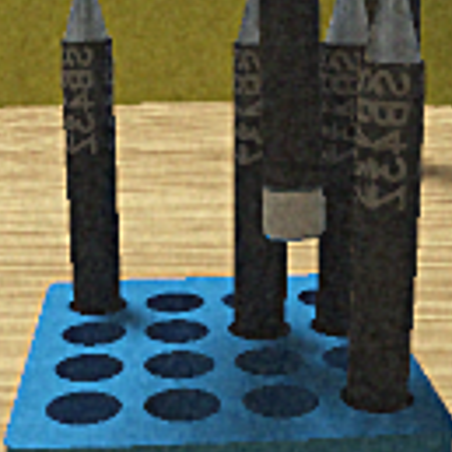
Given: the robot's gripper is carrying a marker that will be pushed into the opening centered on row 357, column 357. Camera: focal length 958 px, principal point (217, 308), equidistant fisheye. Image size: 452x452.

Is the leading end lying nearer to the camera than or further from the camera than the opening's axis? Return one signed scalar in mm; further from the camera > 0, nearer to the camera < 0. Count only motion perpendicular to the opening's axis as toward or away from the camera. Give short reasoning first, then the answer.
Leading end at (293, 235), opening at (357, 357)
Gap along the axis ≈ 29.9 mm
Pushed straight in, it lands at (291, 362)
Its miss has a component of 6.8 px nearer to the camera
Scale that way ≈ 1.75 px/mm
Offset = 6.8 / 1.75 = 3.9 mm
Final answer: -3.9
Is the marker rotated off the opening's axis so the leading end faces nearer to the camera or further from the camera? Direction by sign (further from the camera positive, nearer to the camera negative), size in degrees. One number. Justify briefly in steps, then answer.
If it were straight, the marker would be seen about 74° from end-on
It's seen about 78° from end-on
Its tail end leans 78 - 74 = 4° further from the camera, so its leading end points nearer to the camera
Final answer: -4
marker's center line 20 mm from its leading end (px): (292, 144)
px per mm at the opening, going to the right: 4.3
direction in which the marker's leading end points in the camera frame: [0.03, 0.96, 0.28]
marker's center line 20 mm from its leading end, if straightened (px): (294, 145)
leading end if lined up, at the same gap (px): (363, 233)
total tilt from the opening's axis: 4°
